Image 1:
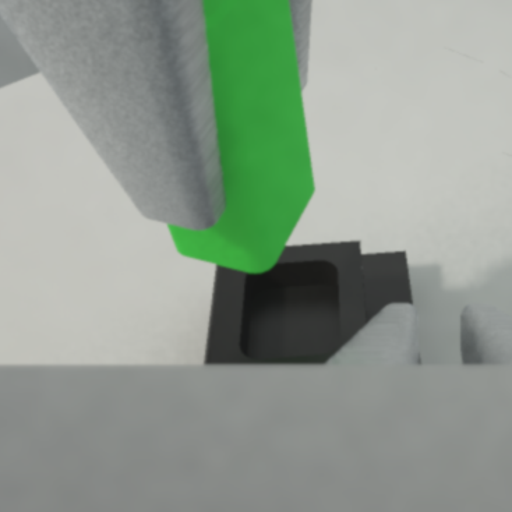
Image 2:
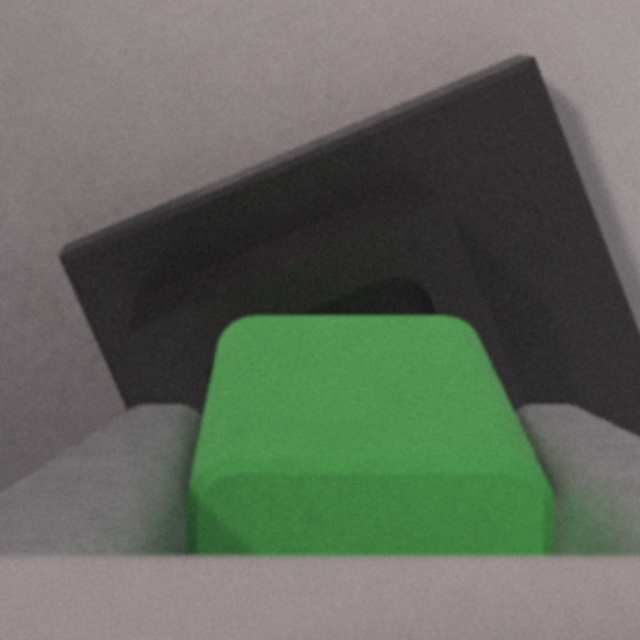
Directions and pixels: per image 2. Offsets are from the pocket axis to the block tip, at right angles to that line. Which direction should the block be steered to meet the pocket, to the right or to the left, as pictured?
It should be steered to the right.
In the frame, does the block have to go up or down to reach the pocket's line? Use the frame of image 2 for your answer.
It has to go down in the frame.
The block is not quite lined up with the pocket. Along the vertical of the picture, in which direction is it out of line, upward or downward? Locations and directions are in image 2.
Upward
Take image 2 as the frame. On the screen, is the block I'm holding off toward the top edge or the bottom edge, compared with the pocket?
top
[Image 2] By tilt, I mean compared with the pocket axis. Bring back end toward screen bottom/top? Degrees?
Toward screen top, 1.6°
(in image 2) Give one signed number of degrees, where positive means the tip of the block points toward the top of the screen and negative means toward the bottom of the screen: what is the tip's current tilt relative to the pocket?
1.6
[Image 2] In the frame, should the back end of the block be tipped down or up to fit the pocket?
up
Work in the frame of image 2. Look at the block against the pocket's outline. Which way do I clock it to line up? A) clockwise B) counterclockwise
B
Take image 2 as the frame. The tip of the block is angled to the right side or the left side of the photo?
It is angled to the right side.
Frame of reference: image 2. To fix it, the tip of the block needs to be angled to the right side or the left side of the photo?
It needs to be angled to the left side.
